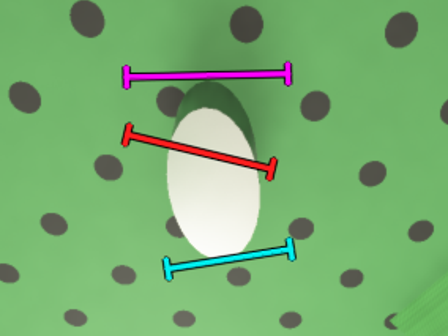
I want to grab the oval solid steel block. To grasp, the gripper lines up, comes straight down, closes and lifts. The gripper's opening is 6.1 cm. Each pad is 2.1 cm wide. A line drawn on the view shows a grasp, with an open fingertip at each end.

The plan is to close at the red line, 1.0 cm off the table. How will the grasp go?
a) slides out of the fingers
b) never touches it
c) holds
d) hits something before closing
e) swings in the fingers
c
